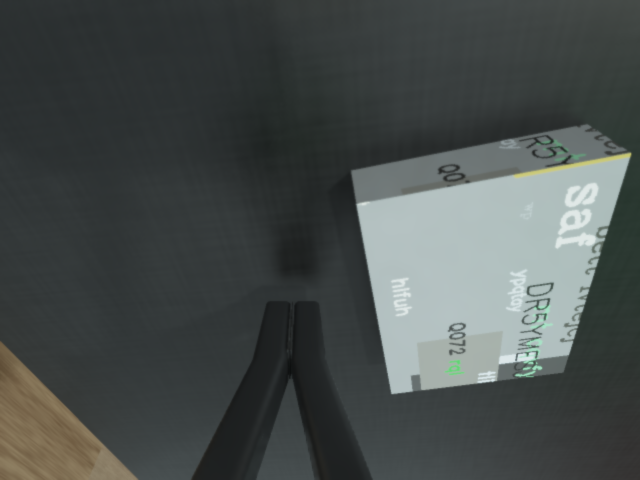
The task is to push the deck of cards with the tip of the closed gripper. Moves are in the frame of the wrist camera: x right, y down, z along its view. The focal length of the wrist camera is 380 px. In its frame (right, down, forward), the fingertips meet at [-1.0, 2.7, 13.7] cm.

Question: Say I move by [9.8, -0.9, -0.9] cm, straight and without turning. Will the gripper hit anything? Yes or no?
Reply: Yes

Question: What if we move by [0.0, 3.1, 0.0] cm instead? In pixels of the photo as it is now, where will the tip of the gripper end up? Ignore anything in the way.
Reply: [293, 400]

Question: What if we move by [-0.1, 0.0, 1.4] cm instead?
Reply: [293, 308]

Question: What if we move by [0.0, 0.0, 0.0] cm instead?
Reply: [291, 315]
